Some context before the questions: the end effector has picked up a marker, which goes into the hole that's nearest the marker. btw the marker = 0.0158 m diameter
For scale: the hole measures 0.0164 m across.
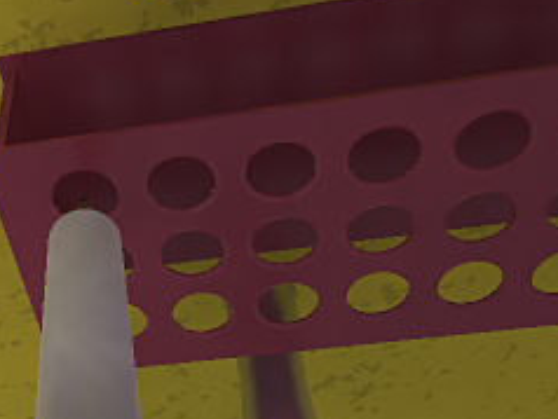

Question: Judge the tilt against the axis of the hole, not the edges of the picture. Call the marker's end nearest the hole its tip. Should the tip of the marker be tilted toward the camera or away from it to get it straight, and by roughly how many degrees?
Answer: Toward the camera, 19°

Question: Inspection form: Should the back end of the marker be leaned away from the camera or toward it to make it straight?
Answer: The back end should be leaned 19° away from the camera.
